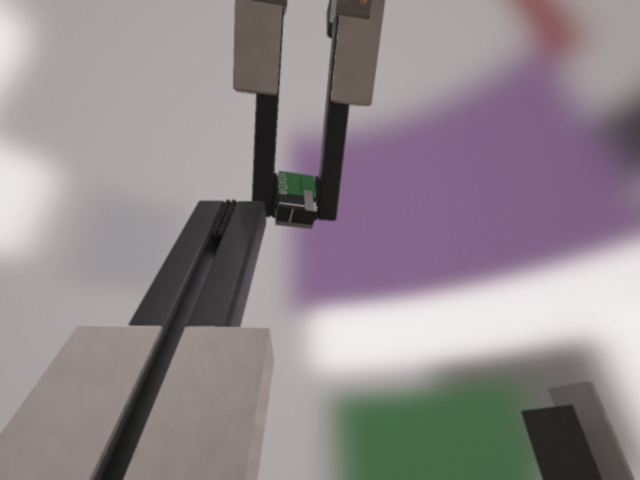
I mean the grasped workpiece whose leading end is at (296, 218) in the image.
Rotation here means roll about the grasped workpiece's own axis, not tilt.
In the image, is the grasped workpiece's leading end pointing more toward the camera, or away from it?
toward
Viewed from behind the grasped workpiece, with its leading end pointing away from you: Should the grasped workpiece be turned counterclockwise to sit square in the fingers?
no
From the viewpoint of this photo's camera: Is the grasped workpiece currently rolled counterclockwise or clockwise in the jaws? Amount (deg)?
clockwise, 5 deg
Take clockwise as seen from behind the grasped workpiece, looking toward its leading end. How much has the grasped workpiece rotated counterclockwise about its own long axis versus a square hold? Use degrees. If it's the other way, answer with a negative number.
+5
